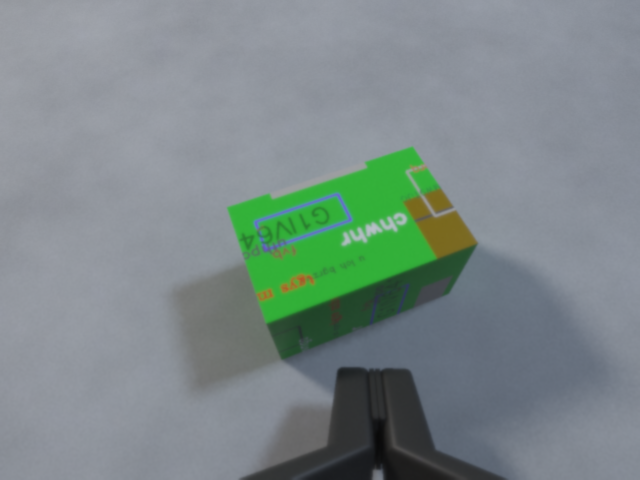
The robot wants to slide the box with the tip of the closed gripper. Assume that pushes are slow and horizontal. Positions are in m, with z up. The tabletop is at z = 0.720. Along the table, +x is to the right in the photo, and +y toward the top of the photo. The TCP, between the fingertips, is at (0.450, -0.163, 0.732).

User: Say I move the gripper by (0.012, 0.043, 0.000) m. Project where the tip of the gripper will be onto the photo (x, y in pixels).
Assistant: (400, 259)

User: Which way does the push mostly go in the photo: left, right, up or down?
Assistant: up

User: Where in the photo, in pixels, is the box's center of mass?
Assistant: (346, 254)

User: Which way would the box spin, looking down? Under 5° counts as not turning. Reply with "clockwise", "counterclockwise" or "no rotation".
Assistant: counterclockwise
